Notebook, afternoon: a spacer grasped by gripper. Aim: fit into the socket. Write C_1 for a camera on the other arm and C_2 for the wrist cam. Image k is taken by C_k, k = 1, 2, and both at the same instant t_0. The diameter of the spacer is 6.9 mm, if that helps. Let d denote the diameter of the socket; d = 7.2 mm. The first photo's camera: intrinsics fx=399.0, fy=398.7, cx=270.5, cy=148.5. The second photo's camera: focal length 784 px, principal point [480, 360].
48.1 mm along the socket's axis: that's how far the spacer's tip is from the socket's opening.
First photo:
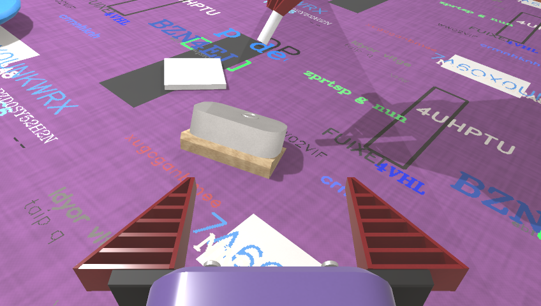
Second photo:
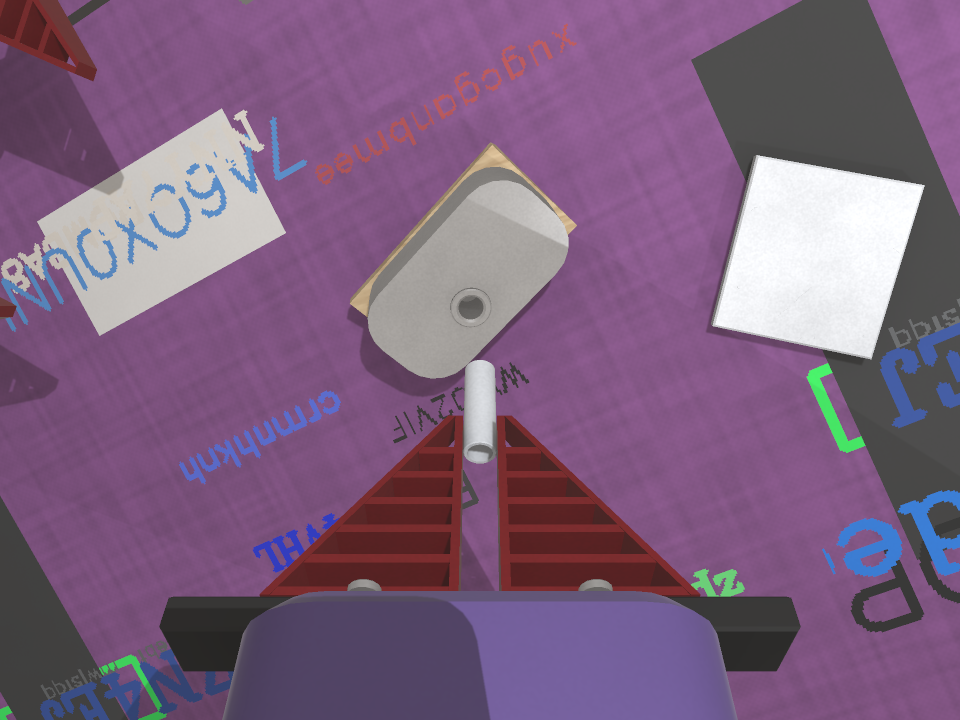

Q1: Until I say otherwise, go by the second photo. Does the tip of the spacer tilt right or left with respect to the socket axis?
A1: Right
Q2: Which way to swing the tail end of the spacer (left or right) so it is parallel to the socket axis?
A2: Right
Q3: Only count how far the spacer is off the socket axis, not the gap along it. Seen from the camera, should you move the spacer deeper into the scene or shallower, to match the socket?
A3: Deeper
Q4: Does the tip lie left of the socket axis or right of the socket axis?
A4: Left
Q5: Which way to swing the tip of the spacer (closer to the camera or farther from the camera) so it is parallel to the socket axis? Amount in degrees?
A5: Farther, 16 degrees
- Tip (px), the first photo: [261, 42]
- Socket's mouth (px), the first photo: [250, 114]
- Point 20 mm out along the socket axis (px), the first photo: [256, 85]
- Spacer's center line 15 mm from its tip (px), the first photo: [274, 20]
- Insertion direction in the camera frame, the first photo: [-0.23, 0.92, 0.32]
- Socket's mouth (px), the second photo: [471, 308]
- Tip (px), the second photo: [480, 371]
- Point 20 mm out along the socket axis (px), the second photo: [477, 337]
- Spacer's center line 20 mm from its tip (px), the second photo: [480, 436]
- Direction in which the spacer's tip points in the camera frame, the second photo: [0.00, -0.67, 0.74]
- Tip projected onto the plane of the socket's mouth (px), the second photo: [463, 295]
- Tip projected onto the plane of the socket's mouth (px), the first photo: [246, 115]
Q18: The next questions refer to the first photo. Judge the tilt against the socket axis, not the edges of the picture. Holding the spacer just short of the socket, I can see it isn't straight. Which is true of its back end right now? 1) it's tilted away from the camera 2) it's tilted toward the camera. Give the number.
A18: 1
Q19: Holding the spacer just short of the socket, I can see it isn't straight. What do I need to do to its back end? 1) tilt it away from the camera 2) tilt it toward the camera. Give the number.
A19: 2
